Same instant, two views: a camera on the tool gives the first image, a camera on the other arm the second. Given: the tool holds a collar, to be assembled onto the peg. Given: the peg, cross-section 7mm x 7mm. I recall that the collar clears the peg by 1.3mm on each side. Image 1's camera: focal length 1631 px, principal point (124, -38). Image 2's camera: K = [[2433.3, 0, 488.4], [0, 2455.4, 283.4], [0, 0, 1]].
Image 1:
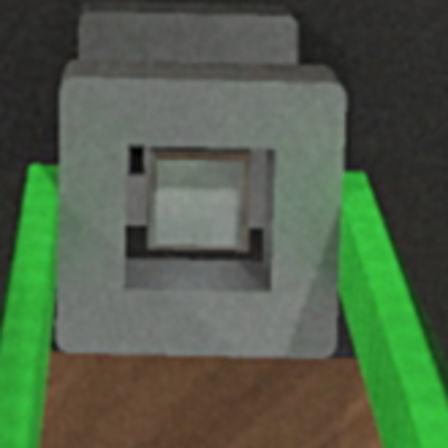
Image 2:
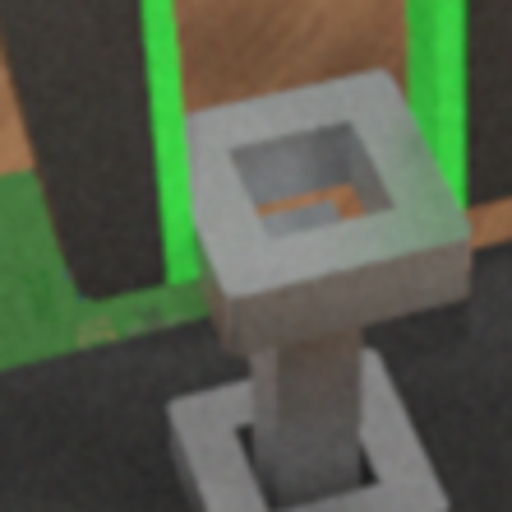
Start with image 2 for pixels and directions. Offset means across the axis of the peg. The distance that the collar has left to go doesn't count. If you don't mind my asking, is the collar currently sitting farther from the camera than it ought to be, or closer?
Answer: closer
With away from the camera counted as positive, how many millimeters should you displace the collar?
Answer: 0.6 mm
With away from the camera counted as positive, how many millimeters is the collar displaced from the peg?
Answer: -0.6 mm
